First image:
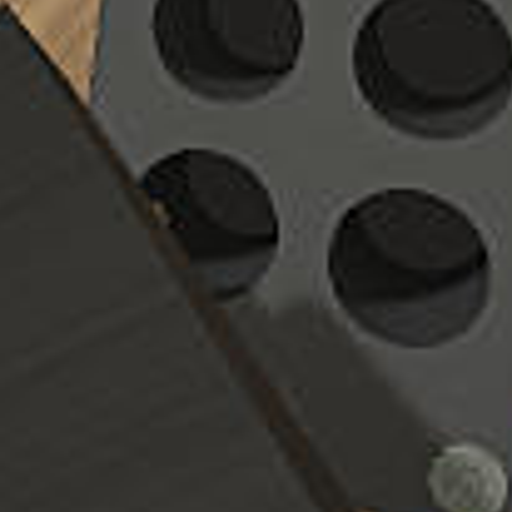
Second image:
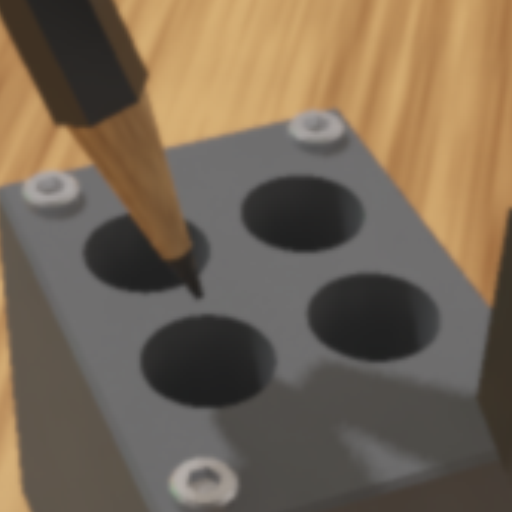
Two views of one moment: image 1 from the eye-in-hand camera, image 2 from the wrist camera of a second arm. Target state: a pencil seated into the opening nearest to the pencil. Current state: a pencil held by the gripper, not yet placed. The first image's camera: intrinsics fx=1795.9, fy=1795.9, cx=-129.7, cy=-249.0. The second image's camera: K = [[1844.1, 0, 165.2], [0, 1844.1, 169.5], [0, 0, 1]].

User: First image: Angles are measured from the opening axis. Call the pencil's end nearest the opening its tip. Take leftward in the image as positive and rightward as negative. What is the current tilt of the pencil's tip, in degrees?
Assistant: -16°
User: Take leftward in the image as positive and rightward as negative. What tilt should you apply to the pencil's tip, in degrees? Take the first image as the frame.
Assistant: 16°
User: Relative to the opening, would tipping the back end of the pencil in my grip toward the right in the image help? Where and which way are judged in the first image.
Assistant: Yes
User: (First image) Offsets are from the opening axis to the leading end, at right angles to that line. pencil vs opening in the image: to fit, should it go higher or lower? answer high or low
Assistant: low
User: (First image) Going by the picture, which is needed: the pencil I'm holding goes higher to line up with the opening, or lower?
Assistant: lower
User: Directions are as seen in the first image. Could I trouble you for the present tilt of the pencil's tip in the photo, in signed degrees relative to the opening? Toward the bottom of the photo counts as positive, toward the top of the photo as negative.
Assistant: +17°
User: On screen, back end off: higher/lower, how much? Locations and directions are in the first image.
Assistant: Higher, 17°
